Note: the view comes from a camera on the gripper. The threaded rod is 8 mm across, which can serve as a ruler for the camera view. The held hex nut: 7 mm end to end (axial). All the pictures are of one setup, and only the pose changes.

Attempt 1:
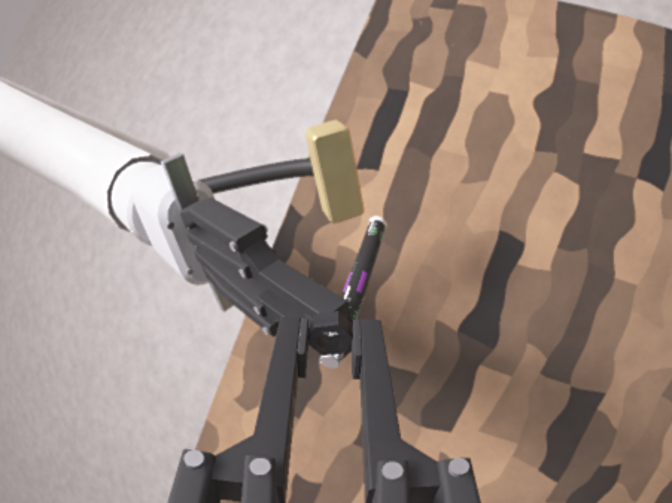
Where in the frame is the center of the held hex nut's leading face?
[330, 326]
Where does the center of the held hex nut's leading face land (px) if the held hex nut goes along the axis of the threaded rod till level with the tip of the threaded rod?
[334, 315]

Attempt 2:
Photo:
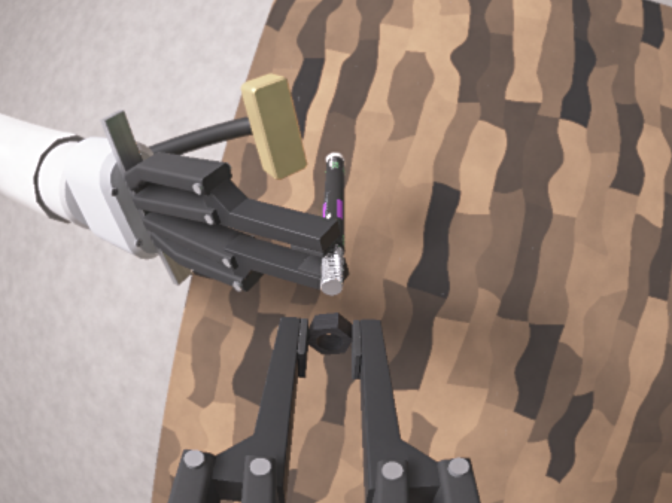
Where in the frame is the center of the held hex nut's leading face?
[330, 326]
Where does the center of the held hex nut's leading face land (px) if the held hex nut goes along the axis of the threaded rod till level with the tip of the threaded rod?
[331, 296]

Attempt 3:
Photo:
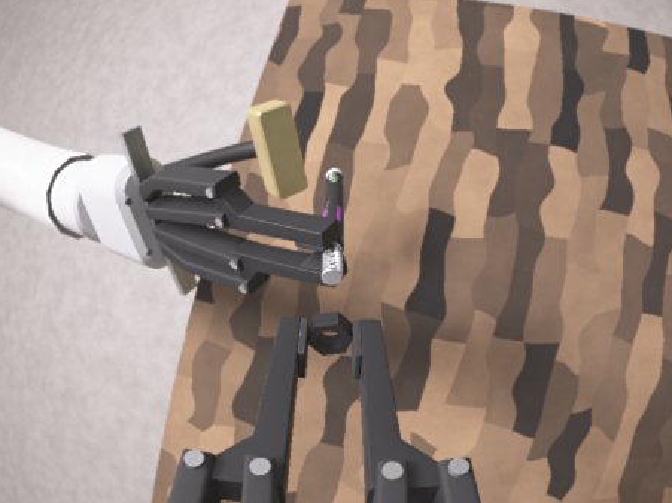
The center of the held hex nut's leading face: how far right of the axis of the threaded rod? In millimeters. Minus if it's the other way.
0.0
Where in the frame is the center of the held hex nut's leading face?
[330, 326]
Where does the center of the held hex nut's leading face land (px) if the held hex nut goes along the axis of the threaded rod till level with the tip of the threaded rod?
[331, 277]
